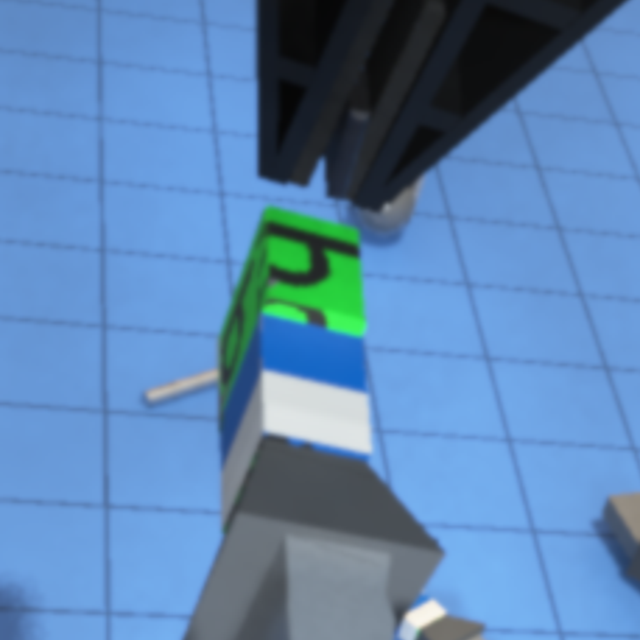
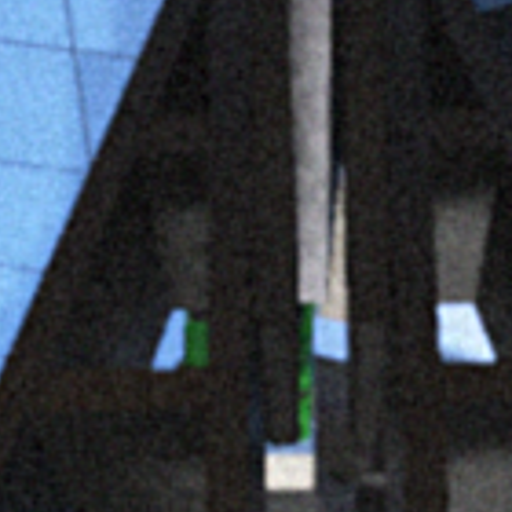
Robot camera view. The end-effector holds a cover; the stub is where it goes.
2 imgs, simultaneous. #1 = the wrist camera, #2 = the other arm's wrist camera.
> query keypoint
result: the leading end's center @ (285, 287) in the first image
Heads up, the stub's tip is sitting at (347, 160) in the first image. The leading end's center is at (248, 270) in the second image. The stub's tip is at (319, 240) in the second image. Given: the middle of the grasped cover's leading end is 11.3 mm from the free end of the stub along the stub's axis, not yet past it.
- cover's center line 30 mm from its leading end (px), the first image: (297, 591)
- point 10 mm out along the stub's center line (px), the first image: (354, 245)
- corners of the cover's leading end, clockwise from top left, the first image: (265, 200), (361, 227), (302, 363), (215, 342)
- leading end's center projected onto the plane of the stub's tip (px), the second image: (242, 172)
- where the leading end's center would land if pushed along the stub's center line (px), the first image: (280, 190)
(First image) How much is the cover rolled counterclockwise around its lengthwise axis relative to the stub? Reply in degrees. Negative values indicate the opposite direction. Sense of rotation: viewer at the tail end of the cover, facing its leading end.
-5.2
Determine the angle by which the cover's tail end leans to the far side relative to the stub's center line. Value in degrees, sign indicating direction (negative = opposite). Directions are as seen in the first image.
0.2
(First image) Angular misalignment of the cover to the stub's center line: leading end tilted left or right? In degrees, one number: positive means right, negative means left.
0.0
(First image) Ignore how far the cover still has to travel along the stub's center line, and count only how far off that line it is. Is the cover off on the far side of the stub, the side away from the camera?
Yes
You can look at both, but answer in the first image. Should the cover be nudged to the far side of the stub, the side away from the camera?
No
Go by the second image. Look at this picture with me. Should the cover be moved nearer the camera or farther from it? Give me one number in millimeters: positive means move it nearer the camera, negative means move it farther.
+5 mm
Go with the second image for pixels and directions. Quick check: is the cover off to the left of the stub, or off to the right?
It's off to the left.
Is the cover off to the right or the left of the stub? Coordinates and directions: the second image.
It's off to the left.
